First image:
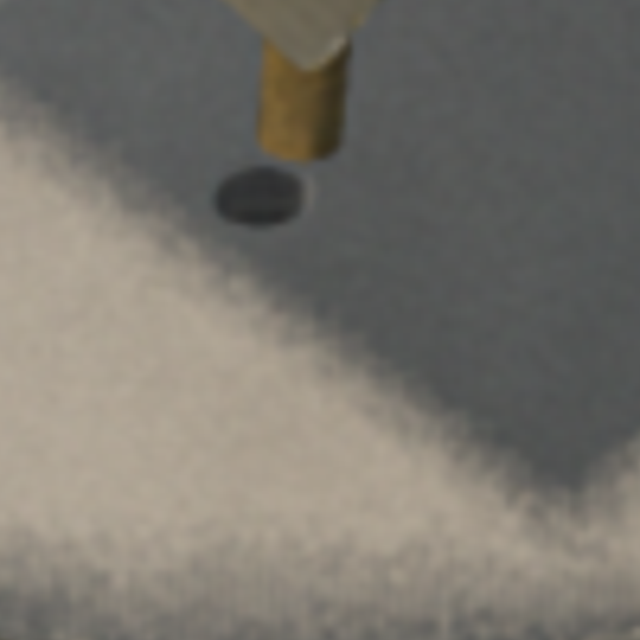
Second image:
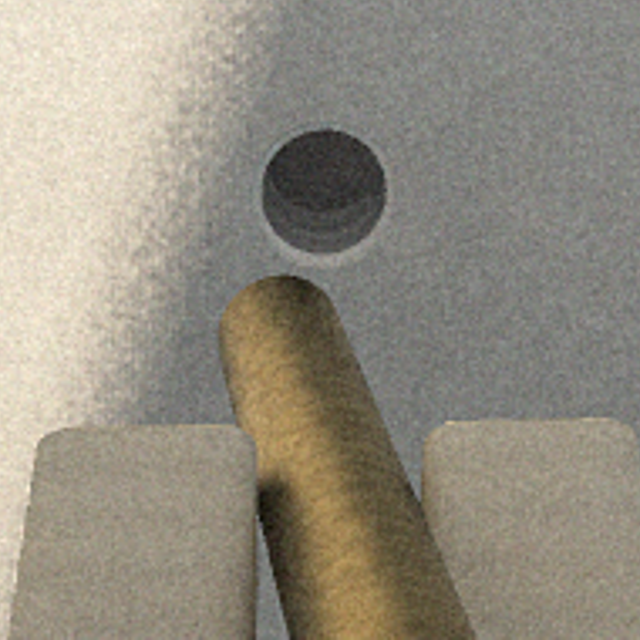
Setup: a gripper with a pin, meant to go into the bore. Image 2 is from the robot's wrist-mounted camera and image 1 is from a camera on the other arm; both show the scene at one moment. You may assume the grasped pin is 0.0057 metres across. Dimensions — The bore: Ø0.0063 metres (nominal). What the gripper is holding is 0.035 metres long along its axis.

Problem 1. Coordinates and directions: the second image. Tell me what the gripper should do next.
Swing the pin's tail end 8° left, pivoting on its tip. Shift the pin 2 mm right and 5 mm towards the camera. Then guide it straight in.
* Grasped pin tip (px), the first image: [299, 137]
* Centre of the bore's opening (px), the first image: [260, 190]
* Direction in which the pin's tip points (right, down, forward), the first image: [-0.09, 0.88, 0.47]
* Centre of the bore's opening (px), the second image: [323, 195]
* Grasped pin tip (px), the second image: [278, 336]
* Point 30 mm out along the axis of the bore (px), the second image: [321, 415]
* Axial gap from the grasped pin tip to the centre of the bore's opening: 8 mm
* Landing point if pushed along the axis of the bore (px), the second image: [282, 284]
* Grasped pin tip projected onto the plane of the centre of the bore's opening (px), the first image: [302, 228]
